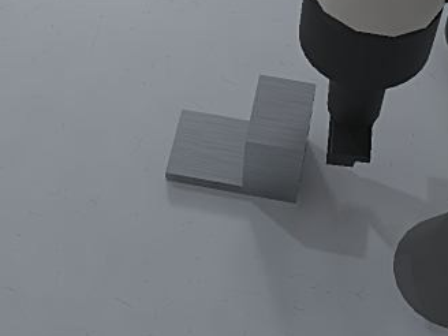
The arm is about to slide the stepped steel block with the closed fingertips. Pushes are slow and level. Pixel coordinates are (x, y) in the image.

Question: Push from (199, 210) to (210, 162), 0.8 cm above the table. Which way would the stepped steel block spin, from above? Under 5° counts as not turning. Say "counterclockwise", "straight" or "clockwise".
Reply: clockwise
